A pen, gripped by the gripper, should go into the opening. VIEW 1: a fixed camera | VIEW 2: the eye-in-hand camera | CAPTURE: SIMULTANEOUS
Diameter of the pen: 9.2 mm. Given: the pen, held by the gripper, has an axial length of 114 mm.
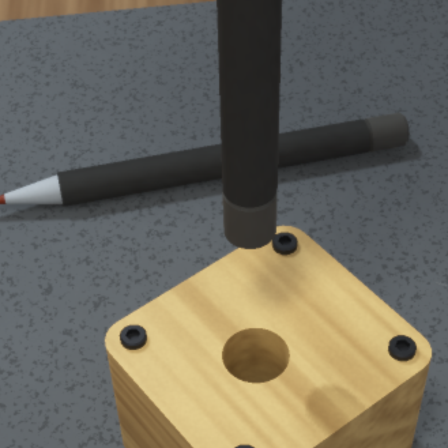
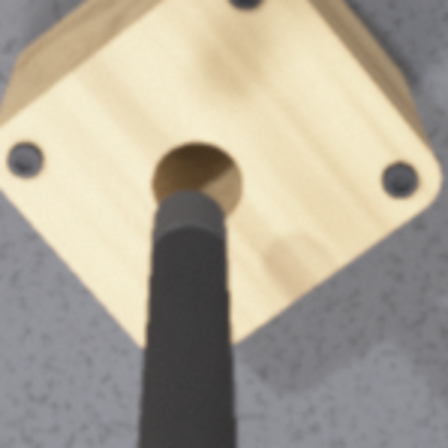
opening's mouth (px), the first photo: [255, 354]
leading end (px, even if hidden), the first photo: [250, 233]
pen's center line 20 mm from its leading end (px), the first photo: [249, 149]
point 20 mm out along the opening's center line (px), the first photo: [256, 288]
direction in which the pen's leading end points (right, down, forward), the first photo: [0.04, 0.65, 0.76]
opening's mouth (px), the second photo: [197, 185]
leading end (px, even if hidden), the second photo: [189, 222]
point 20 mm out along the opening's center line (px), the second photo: [197, 245]
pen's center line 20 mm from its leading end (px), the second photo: [188, 296]
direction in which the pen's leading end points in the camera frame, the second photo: [0.02, -0.29, 0.96]
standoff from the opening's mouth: 27.5 mm
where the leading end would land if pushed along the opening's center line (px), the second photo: [190, 141]
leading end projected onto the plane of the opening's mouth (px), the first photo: [250, 328]
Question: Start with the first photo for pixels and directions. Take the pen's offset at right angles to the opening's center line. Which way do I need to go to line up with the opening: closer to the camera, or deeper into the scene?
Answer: Closer to the camera.
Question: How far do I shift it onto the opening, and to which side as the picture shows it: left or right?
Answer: 1.0 mm to the right
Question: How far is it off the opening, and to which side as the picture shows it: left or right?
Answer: 1.0 mm to the left
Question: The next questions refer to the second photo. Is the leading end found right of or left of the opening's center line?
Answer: left
